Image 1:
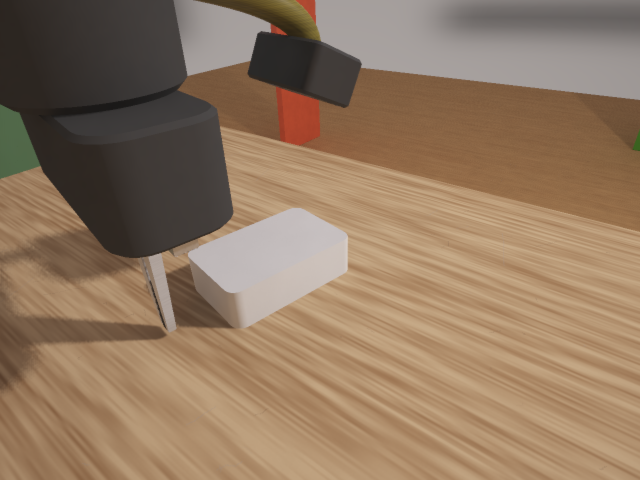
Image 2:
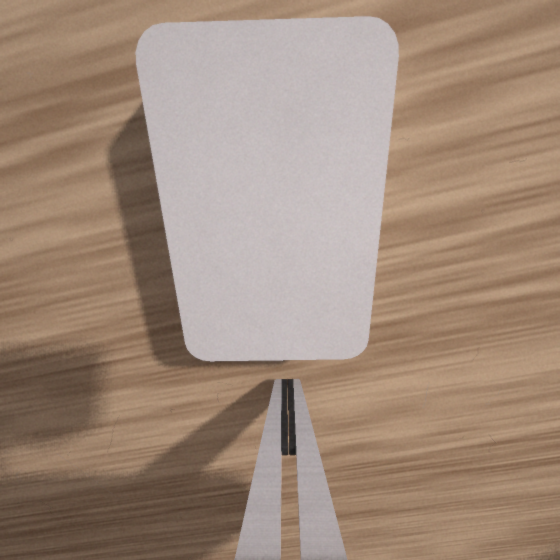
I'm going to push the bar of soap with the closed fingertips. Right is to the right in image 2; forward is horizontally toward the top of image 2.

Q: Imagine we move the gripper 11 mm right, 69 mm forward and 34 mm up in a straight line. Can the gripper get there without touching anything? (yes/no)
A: no
